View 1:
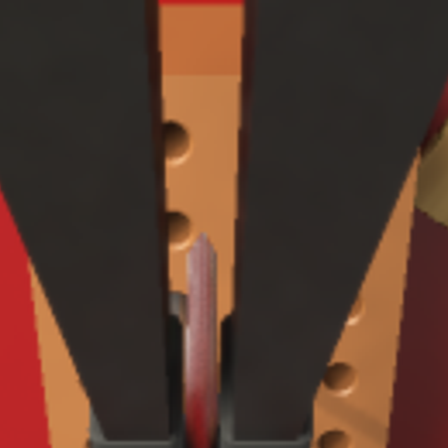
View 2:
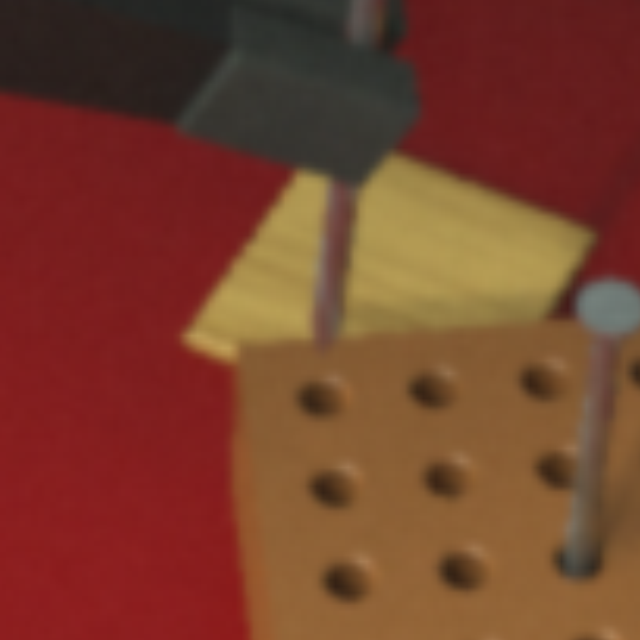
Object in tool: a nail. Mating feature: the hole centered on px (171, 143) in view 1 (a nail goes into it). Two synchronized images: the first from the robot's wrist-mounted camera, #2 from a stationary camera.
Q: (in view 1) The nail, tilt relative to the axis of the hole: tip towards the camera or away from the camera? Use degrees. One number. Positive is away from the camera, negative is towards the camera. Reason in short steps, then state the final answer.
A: Tip at (202, 233)
30 mm back along its center line: (201, 366)
If it were straight, that would be at (202, 356)
The difference has a component of 10.7 px away from the camera
At about 7.28 px/mm, that's 10.7 / 7.28 = 1.5 mm
Its rear end leans asin(1.5 / 30) = 3° that way, so its tip points towards the camera
Answer: -3
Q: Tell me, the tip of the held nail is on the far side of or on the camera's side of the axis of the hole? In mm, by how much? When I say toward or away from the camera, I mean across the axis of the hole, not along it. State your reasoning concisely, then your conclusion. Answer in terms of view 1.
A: View 1: tip at (202, 233), hole at (171, 143)
View 2: tip at (322, 355), hole at (350, 578)
Let g be the gap along the axis, d the offset away from view 1's camera, and s the offset to the right in view 1
s ≈ 4.9 mm
In view 1 it looks 11.0 mm out along the axis: 0.4 g + 0.91 d - 0.03 s = 11.0
In view 2 it looks 26.0 mm out along the axis: 0.6 g + 0.1 d + 0.8 s = 26.0
Solving: g = 37.5 mm, d = -4.2 mm
Answer: 4.2 mm to the camera's side
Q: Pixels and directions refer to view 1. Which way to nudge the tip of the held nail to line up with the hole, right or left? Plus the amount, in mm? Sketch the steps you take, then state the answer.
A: Tip at (202, 233), hole at (171, 143)
Gap along the axis ≈ 37.9 mm
Pushed straight in, it lands at (203, 115)
Its miss has a component of 31.3 px right
Scale that way ≈ 6.44 px/mm
Offset = 31.3 / 6.44 = 4.9 mm
Answer: 4.9 mm left
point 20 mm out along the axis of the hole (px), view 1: (168, 202)
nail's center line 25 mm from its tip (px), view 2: (340, 217)
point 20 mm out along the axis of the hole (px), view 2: (356, 479)
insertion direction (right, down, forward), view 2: [-0.10, 0.71, 0.69]
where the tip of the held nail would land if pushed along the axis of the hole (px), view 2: (311, 548)
